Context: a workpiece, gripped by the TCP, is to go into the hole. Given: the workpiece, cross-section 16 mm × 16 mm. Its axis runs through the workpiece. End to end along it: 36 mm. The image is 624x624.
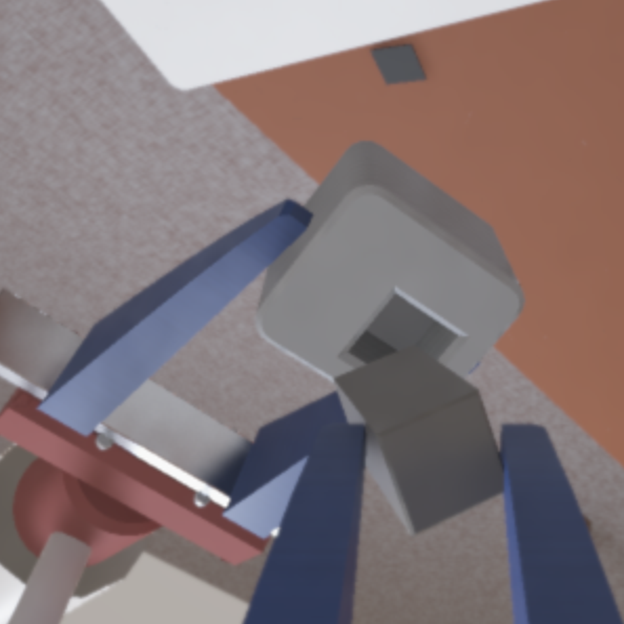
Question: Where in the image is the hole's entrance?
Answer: x=403, y=347
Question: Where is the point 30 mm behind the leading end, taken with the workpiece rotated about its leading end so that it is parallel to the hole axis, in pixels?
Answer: x=395, y=511
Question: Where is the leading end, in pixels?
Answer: x=387, y=400
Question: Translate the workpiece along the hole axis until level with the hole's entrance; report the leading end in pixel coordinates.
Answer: x=382, y=345
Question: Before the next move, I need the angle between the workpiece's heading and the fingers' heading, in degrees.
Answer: 30.6 deg
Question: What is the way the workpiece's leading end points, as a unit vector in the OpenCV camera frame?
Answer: [-0.29, -0.03, 0.96]
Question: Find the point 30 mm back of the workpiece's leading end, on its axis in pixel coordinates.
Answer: x=434, y=451
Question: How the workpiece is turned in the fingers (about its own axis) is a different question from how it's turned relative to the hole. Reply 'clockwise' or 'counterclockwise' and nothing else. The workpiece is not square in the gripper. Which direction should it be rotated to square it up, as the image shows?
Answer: clockwise
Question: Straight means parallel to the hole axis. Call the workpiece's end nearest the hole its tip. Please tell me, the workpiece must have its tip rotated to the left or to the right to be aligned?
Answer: To the right.
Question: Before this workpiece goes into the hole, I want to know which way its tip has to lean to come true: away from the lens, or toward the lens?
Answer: Toward the lens
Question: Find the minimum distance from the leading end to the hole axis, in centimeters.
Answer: 0.44 cm
